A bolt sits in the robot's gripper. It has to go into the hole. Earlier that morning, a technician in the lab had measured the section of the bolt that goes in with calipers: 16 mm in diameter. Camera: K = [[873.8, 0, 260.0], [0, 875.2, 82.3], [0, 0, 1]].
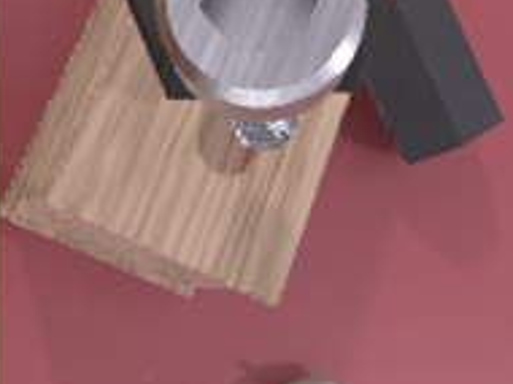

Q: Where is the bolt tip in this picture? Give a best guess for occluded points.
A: (264, 116)
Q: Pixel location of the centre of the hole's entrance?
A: (231, 139)
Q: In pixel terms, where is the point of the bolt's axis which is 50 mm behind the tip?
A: (263, 73)
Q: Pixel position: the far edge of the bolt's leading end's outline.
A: (294, 104)
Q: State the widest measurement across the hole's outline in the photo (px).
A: 72 px
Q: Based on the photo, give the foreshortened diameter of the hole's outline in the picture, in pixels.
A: 65 px
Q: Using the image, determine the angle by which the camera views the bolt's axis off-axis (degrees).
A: 8 deg
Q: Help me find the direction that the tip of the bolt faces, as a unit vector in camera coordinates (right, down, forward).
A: [0.01, 0.18, 0.98]
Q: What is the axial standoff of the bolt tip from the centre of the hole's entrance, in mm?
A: 18.7 mm
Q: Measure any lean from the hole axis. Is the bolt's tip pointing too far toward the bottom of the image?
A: Yes
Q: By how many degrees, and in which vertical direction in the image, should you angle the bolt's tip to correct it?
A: 7° up
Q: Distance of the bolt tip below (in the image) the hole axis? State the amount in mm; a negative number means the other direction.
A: -2.8
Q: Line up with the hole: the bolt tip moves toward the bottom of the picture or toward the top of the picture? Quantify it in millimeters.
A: Down, 2.8 mm
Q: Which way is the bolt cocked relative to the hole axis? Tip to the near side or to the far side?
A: Far side
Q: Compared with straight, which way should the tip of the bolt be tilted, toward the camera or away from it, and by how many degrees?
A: Toward the camera, 26°
